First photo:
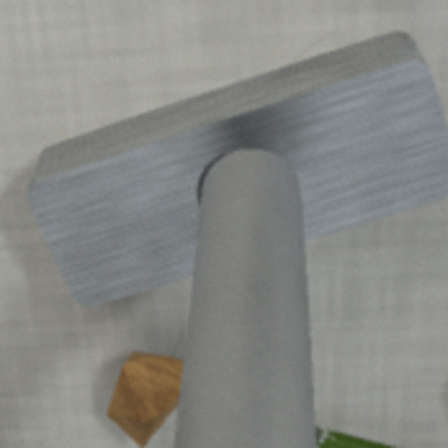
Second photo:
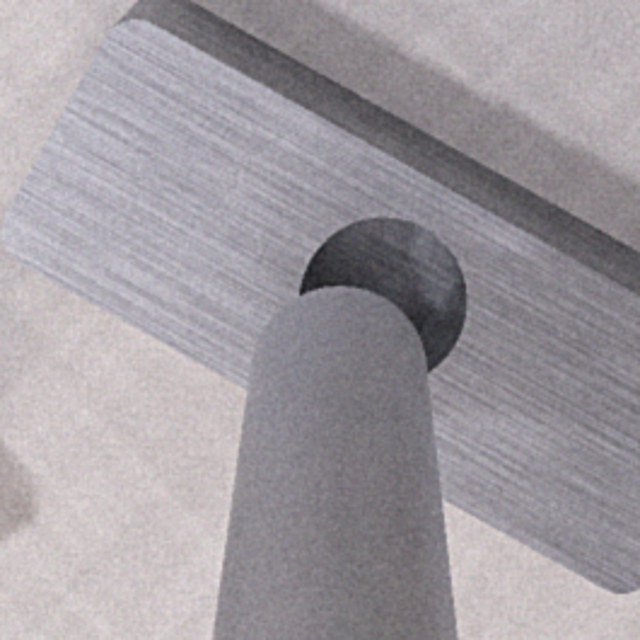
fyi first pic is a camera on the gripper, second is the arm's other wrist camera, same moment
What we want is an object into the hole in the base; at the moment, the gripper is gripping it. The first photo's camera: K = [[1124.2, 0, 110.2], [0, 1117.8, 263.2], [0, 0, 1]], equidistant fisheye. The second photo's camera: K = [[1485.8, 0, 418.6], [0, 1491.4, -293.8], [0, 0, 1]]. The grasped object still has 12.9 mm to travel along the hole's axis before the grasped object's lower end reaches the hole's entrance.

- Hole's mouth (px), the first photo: [245, 192]
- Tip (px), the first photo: [251, 194]
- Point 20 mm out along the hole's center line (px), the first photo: [248, 235]
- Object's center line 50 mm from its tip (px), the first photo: [248, 329]
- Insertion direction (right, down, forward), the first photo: [0.08, -0.49, 0.87]
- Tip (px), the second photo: [338, 374]
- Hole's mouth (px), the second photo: [383, 301]
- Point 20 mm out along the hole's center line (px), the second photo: [380, 374]
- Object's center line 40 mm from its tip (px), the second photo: [336, 589]
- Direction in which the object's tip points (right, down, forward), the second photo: [-0.05, -0.02, 1.00]
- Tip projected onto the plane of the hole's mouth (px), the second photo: [343, 327]
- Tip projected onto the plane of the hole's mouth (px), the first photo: [249, 168]
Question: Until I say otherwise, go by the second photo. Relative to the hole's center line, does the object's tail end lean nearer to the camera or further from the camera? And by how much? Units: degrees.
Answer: Further, 1 degree
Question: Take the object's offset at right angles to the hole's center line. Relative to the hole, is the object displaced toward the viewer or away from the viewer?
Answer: Away from the viewer
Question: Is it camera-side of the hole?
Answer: No.
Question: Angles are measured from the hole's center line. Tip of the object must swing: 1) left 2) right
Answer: 2
